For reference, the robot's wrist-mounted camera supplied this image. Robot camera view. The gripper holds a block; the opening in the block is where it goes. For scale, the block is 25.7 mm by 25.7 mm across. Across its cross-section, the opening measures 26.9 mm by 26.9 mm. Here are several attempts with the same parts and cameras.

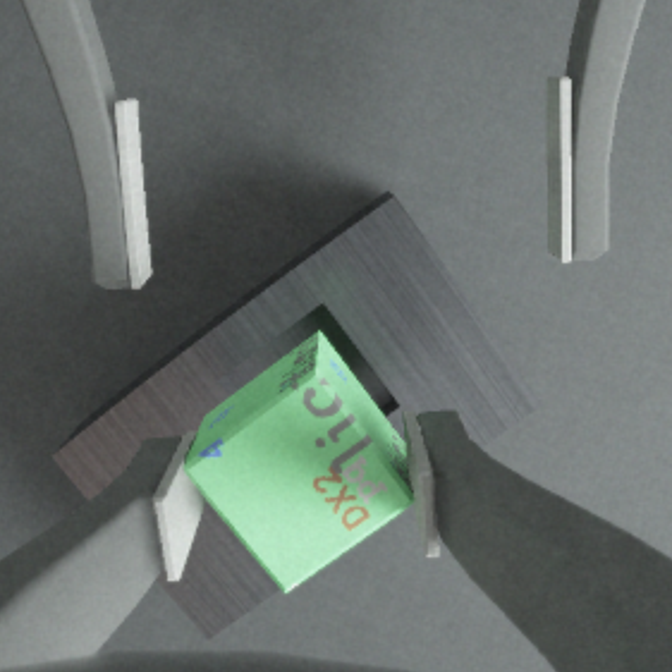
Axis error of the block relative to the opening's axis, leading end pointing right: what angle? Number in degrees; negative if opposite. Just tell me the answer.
0

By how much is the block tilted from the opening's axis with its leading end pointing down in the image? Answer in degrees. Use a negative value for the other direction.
0

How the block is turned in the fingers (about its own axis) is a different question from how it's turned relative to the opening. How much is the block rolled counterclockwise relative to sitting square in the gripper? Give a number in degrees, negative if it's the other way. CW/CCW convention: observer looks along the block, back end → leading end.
31

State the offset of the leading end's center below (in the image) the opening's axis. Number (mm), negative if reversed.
0

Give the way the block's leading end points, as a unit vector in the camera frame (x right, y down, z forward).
[-0.11, -0.30, 0.95]

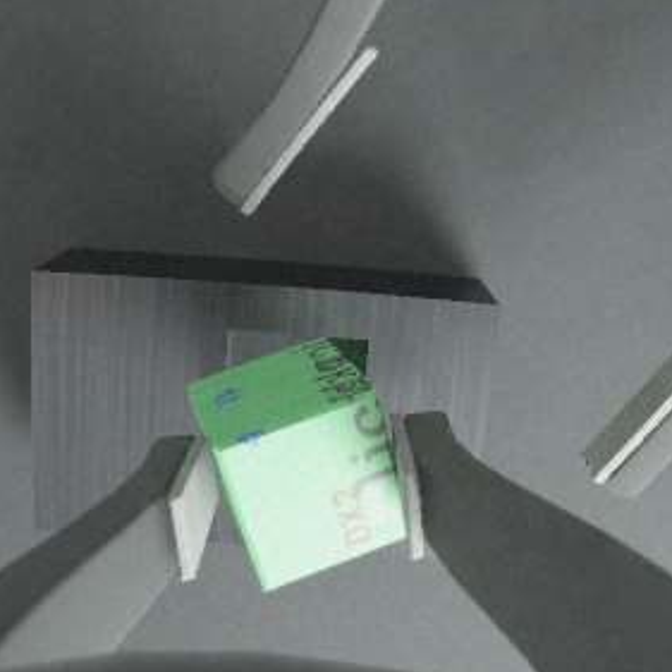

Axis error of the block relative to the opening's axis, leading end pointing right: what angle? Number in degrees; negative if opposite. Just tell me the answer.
-15

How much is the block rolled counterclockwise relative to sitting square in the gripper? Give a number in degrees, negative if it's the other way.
10

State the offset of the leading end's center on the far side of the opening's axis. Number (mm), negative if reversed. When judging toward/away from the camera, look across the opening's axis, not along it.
0

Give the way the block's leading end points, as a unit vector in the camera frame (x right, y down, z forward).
[-0.36, -0.36, 0.86]

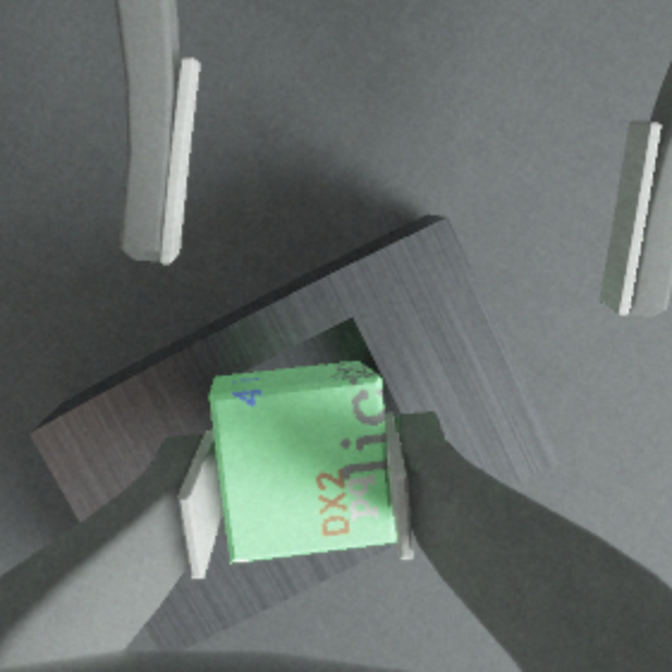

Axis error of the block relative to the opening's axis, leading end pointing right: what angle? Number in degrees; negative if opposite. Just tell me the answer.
-3

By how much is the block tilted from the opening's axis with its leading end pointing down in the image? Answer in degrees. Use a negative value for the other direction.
5

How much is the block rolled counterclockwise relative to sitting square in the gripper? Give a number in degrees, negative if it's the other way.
0

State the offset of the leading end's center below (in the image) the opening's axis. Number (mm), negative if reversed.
3

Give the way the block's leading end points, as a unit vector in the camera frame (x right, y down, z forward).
[-0.20, -0.18, 0.96]

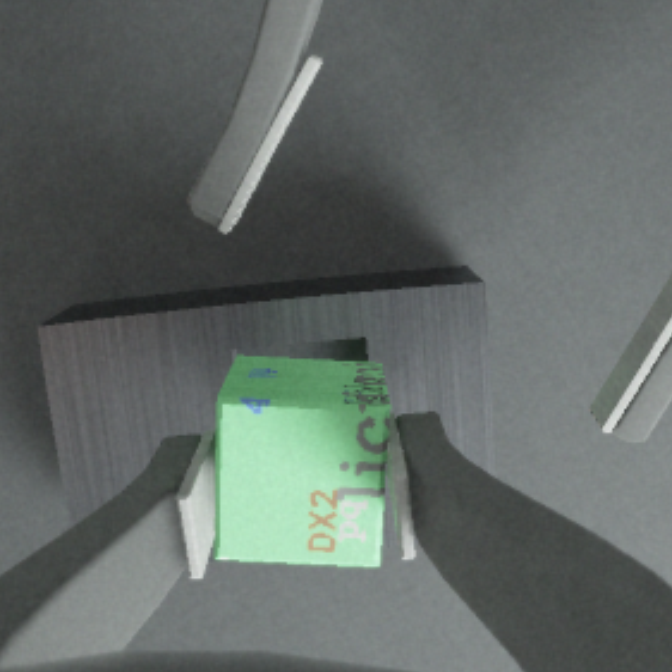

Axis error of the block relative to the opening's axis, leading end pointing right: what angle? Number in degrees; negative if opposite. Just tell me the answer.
0

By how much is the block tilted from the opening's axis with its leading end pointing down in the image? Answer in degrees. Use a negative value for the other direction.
0

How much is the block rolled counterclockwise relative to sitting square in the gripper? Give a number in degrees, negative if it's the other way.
-9

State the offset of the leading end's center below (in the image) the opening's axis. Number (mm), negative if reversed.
-2

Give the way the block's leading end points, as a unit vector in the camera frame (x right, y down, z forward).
[-0.11, -0.30, 0.95]

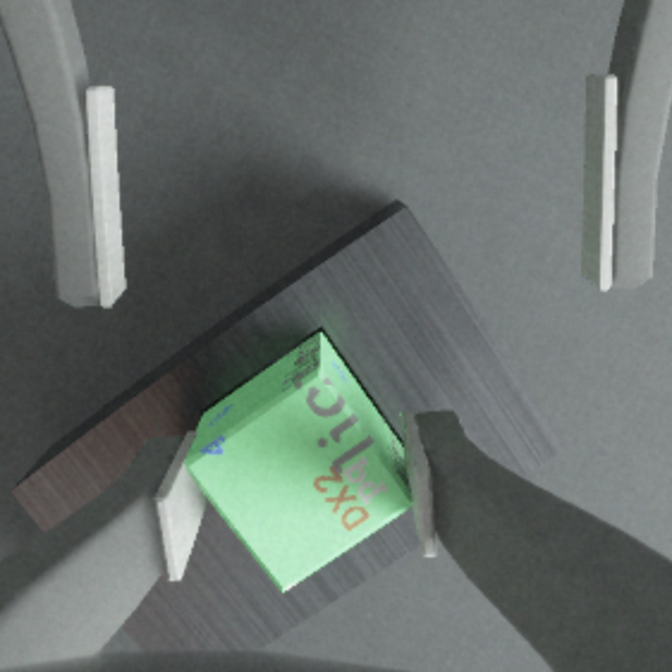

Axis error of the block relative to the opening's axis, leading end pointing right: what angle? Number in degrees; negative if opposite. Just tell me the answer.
-1

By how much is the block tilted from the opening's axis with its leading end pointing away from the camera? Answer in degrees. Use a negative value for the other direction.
0

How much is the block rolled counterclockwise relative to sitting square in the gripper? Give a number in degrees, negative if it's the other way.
30

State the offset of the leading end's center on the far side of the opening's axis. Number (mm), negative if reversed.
0

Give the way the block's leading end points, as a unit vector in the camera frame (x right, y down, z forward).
[-0.12, -0.29, 0.95]

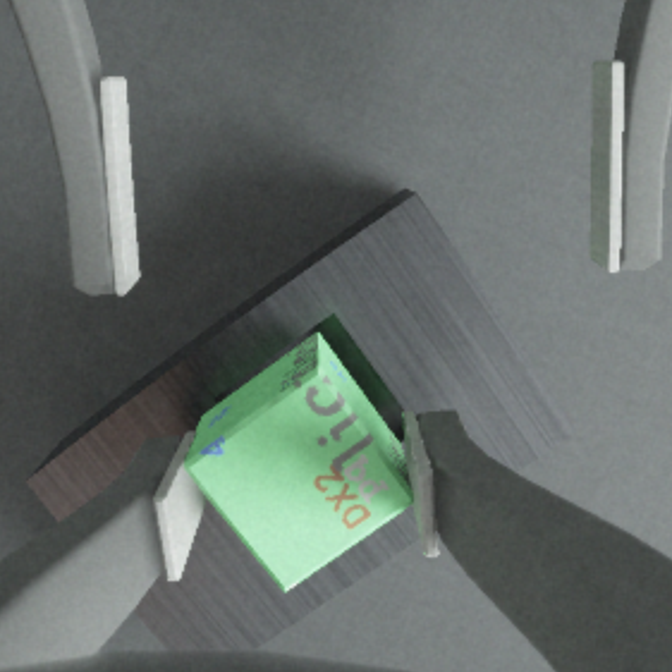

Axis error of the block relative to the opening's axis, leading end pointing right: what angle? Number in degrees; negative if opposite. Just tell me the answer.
-1

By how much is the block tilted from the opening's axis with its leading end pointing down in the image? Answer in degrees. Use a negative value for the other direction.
1

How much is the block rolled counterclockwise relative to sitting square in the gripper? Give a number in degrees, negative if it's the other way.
30

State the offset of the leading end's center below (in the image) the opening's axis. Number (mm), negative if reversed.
2

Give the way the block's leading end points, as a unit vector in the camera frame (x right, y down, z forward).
[-0.13, -0.29, 0.95]

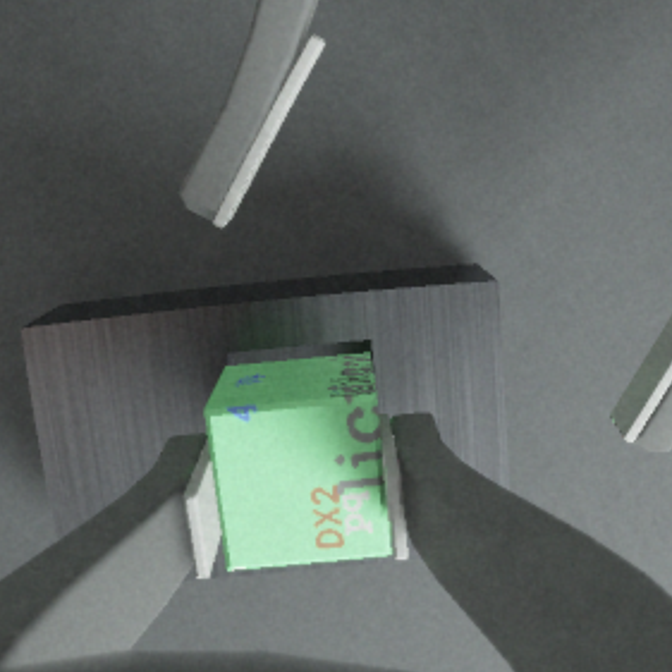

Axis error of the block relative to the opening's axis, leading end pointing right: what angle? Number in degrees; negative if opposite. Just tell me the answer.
0

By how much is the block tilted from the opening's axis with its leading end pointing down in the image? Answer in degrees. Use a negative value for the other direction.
0

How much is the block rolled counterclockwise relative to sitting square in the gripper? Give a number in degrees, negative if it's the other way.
0

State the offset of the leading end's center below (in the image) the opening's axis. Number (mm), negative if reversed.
0

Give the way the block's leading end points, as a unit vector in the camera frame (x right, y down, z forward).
[-0.11, -0.30, 0.95]

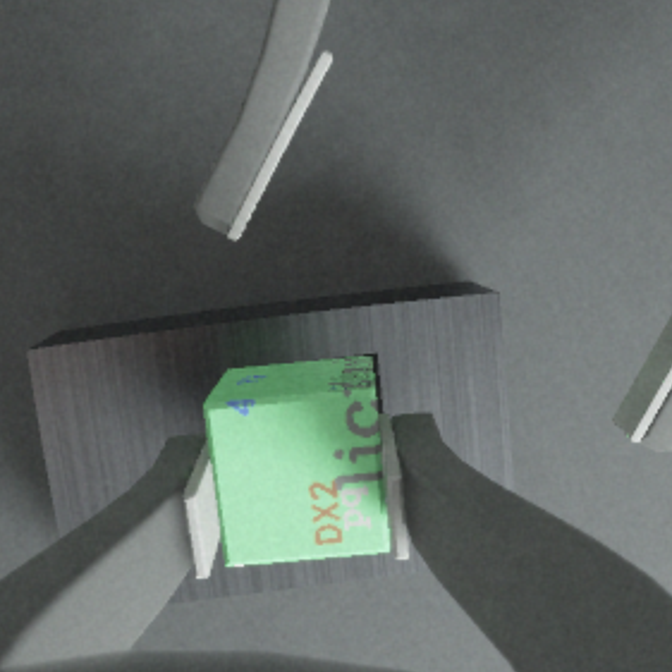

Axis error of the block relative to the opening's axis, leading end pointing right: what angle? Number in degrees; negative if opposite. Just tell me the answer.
4

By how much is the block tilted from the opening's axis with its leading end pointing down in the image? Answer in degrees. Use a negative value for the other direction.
0

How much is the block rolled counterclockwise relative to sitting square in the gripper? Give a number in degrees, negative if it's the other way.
0

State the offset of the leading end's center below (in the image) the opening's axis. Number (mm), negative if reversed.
-2

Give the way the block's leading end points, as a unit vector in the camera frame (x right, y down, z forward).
[-0.09, -0.26, 0.96]
